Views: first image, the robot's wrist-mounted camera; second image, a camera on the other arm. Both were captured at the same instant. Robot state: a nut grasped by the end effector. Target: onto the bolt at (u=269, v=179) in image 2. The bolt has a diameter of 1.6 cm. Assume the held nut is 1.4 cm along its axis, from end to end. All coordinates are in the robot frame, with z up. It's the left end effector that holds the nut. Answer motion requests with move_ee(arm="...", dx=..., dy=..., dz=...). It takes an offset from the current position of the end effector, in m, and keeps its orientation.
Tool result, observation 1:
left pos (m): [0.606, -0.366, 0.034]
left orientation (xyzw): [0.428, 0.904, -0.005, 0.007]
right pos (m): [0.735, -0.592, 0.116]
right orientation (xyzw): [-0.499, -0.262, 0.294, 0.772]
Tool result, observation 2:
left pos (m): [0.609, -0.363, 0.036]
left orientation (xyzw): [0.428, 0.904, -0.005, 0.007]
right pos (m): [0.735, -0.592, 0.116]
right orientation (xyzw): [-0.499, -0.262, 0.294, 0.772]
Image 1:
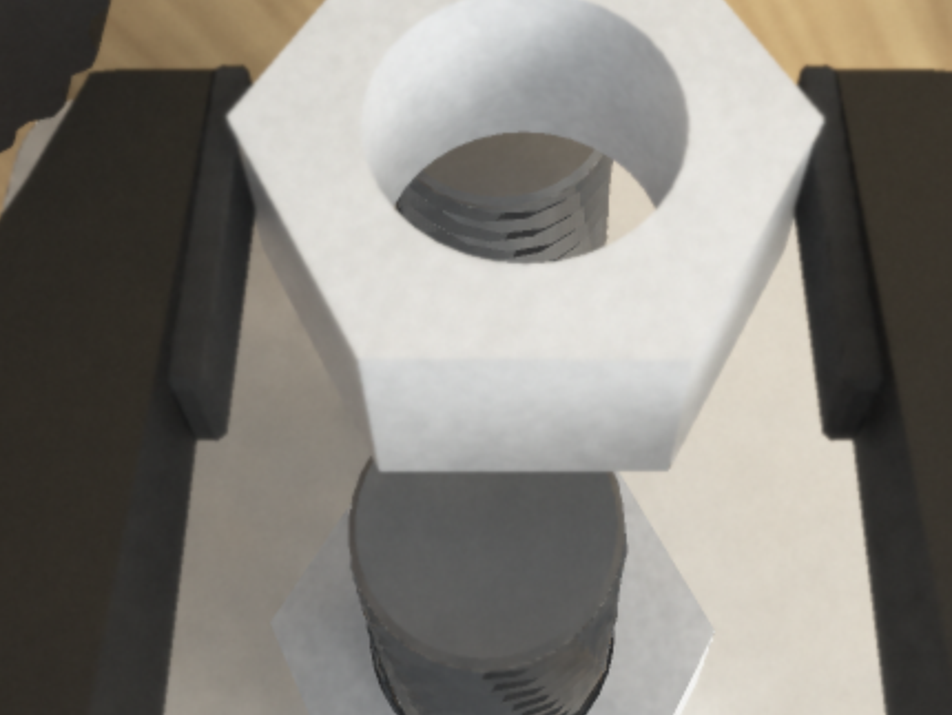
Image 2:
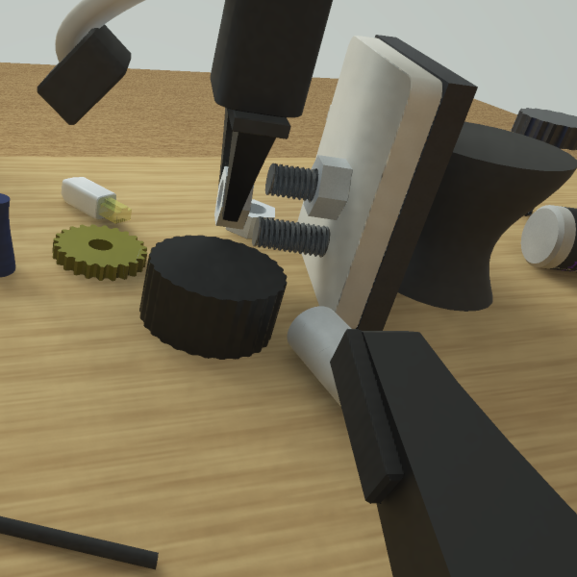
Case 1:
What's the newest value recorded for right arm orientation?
[-0.499, -0.262, 0.294, 0.772]
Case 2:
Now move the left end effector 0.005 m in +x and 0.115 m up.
move_ee(arm="left", dx=0.005, dy=0.000, dz=0.115)
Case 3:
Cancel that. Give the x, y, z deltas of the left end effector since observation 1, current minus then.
[0.003, 0.003, 0.002]
